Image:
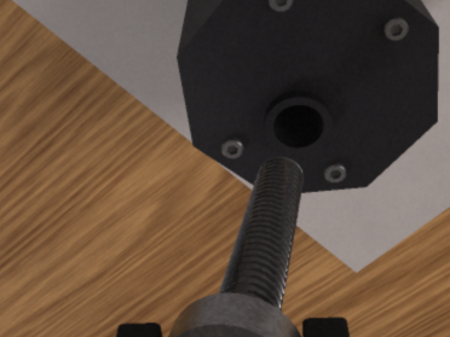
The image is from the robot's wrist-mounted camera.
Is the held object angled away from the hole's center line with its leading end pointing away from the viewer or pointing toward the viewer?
away

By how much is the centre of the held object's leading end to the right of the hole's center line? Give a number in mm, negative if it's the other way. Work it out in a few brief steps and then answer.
Leading end at (281, 175), hole at (298, 126)
Gap along the axis ≈ 11.1 mm
Pushed straight in, it lands at (278, 147)
Its miss has a component of 22.3 px to the left
Scale that way ≈ 4.41 px/mm
Offset = 22.3 / 4.41 = 5.1 mm
Answer: -5.1

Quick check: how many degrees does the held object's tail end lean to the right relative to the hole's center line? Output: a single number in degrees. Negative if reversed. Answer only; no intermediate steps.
-8

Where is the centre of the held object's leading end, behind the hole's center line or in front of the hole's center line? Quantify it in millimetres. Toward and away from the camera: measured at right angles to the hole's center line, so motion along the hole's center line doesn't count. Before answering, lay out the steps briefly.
Leading end at (281, 175), hole at (298, 126)
Gap along the axis ≈ 11.1 mm
Pushed straight in, it lands at (278, 147)
Its miss has a component of 18.5 px away from the viewer
Scale that way ≈ 3.72 px/mm
Offset = 18.5 / 3.72 = 5.0 mm
Answer: behind, 5.0 mm
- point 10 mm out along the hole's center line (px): (302, 150)
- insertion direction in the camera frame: [0.04, -0.47, 0.88]
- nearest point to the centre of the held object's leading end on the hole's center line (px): (302, 153)
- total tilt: 14°
